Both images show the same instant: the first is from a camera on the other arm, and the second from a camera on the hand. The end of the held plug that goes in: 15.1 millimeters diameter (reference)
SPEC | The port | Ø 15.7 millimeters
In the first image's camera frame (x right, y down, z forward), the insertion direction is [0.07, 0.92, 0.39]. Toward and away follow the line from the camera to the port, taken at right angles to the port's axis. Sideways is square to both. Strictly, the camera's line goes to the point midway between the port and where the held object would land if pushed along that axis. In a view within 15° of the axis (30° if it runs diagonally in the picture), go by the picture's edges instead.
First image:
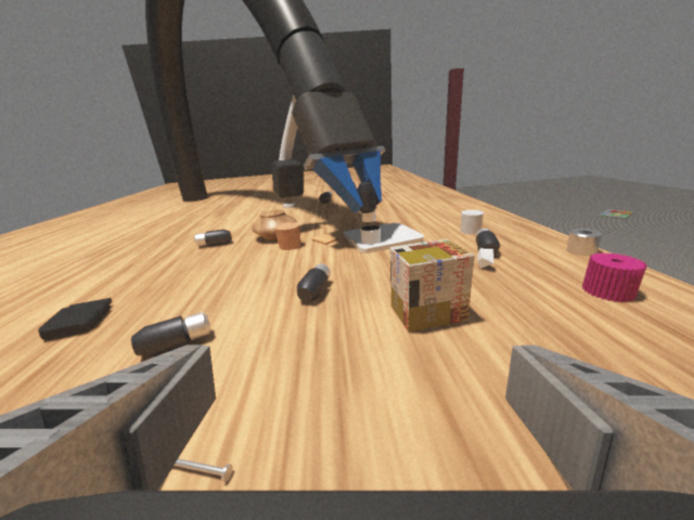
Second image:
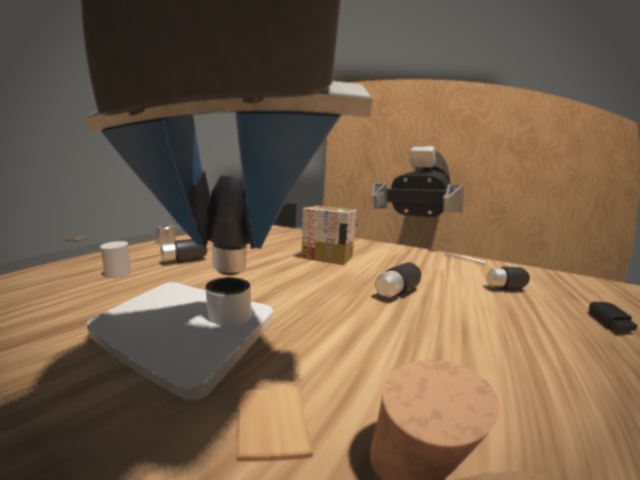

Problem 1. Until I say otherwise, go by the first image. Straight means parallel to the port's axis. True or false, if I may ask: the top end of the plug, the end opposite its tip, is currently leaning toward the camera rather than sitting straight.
True
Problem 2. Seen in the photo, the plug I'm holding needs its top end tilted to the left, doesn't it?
No
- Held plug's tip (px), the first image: (369, 221)
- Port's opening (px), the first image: (370, 227)
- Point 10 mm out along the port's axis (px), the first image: (370, 218)
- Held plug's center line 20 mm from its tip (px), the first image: (367, 203)
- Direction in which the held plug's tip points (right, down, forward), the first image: [0.14, 0.90, 0.42]
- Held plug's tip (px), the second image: (228, 271)
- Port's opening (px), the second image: (227, 285)
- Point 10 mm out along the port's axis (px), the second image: (226, 263)
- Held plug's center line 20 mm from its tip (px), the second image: (230, 225)
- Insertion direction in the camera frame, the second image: [-0.06, 0.98, 0.21]
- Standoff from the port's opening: 7 mm
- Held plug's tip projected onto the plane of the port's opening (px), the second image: (229, 285)
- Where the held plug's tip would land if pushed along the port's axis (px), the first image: (369, 228)
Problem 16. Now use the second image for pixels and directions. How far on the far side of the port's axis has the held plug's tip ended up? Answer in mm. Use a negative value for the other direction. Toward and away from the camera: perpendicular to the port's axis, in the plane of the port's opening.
0
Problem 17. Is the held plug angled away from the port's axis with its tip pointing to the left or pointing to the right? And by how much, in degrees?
4 degrees left
